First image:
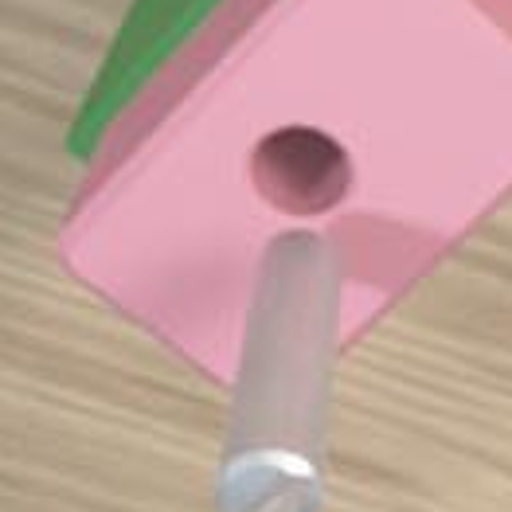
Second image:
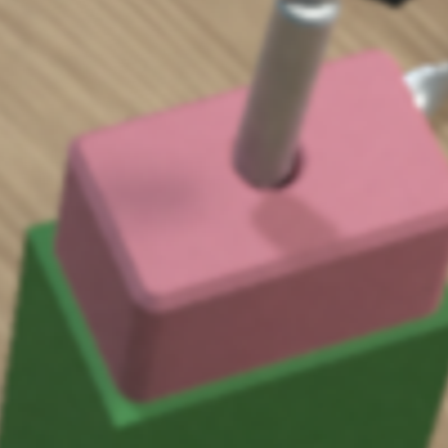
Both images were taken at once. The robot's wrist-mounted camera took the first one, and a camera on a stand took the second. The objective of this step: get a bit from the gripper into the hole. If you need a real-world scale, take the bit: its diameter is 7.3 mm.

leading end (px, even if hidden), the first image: [301, 263]
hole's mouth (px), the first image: [299, 176]
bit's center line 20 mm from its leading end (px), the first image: [283, 388]
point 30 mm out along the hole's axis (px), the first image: [256, 364]
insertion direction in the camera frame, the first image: [0.00, -0.51, 0.86]
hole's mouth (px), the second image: [267, 158]
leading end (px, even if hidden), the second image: [259, 164]
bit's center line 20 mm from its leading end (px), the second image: [287, 69]
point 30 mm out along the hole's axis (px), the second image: [298, 16]
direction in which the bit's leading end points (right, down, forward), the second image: [-0.11, 0.51, 0.86]
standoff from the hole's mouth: 6.0 mm
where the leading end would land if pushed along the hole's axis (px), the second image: [253, 191]
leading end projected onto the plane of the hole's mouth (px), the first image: [308, 229]
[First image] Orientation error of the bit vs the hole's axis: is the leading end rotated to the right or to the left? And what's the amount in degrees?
2 degrees left
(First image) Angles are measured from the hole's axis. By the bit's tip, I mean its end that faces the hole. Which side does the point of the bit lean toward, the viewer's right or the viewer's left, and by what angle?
The viewer's left, 2°
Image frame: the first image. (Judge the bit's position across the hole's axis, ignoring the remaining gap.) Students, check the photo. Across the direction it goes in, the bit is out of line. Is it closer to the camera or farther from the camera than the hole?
Farther
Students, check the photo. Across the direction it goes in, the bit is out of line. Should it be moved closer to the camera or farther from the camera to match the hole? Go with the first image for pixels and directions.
Closer
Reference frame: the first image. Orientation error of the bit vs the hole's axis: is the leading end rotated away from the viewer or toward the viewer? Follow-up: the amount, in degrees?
2 degrees away
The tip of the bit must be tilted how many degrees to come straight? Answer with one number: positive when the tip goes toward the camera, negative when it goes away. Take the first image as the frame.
+2°
